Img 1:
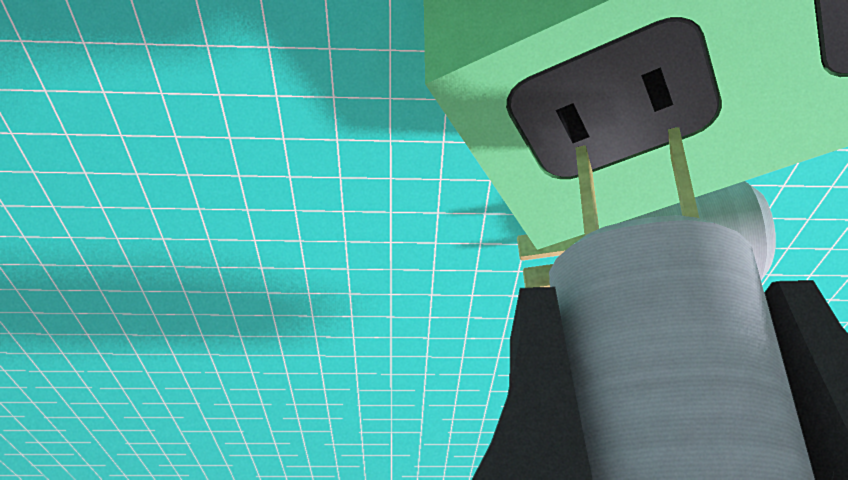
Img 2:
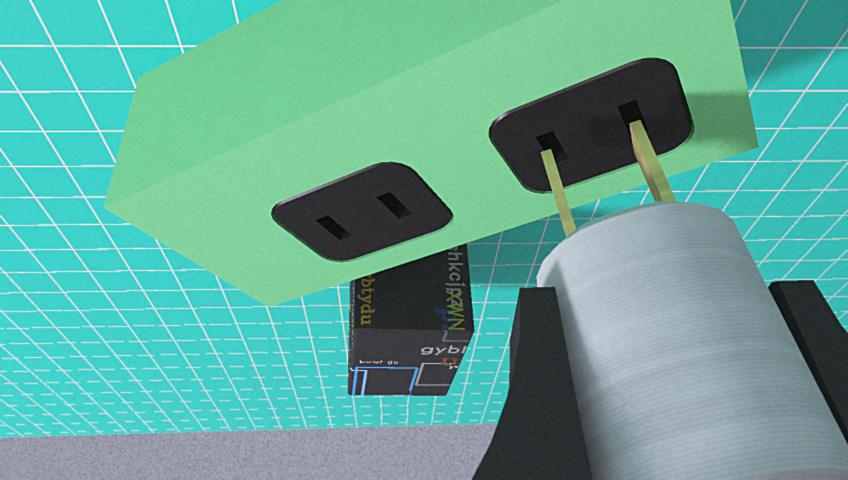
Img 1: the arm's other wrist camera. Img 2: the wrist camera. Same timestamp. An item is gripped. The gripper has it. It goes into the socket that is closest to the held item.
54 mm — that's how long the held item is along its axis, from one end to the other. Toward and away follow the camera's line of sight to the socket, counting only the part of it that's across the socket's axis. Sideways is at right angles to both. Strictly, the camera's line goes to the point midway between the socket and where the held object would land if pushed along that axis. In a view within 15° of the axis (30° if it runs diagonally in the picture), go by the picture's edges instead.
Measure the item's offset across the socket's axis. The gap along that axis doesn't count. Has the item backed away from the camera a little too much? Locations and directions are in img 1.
Yes
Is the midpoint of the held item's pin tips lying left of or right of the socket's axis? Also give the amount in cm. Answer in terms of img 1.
Right, 0.02 cm
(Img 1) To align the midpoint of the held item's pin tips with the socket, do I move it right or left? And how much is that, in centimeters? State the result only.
Left, 0.02 cm
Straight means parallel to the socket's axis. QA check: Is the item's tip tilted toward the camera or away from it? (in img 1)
The tip is tilted 3° toward the camera.
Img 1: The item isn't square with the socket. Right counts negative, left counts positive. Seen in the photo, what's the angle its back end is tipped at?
5°
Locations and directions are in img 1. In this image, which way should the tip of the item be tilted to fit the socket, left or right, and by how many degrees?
Left, 5 degrees
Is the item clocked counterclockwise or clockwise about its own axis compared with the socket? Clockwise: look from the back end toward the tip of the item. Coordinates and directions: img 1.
Clockwise
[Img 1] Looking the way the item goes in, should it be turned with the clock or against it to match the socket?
Against it
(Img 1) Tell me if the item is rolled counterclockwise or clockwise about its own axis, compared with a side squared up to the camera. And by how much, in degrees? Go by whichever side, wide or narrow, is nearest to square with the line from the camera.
0 degrees
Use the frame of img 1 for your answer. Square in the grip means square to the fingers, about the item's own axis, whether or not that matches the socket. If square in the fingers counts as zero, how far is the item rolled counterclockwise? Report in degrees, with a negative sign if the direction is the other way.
20
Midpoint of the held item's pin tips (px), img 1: (628, 150)
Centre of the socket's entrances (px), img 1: (614, 107)
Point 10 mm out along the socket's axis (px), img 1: (628, 154)
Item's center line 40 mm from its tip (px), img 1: (671, 417)
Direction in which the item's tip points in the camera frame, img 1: [0.05, -0.82, 0.57]
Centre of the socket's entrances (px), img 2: (591, 133)
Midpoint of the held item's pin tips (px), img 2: (592, 149)
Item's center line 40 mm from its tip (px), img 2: (687, 406)
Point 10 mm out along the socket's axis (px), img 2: (604, 185)
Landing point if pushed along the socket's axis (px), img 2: (585, 119)
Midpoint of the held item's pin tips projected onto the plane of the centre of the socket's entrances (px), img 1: (620, 123)
